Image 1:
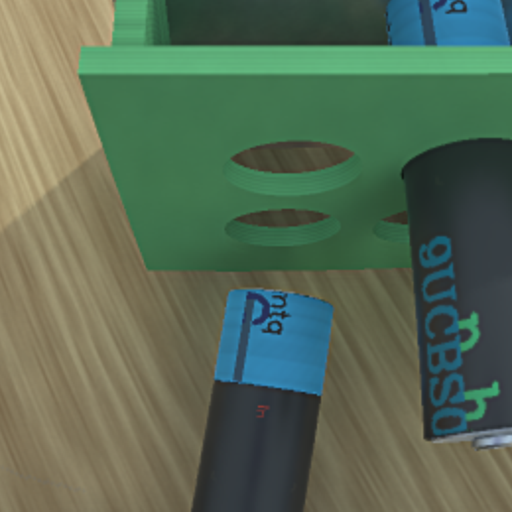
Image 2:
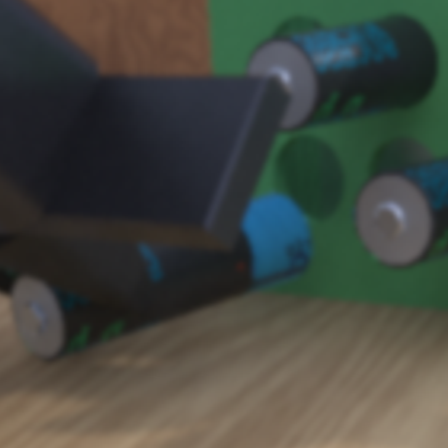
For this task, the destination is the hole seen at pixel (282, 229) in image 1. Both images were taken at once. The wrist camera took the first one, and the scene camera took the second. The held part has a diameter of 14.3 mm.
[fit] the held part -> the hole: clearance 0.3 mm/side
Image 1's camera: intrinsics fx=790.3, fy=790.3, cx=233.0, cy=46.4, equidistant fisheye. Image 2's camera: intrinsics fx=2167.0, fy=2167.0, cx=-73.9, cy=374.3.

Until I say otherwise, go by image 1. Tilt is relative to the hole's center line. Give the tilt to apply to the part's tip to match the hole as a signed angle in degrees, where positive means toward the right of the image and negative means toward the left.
-9.5°
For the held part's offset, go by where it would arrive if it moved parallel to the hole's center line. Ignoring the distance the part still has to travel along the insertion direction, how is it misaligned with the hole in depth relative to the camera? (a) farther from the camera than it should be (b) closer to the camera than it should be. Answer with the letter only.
a
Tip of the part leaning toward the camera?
Yes
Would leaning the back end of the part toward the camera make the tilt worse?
No
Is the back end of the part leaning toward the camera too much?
No
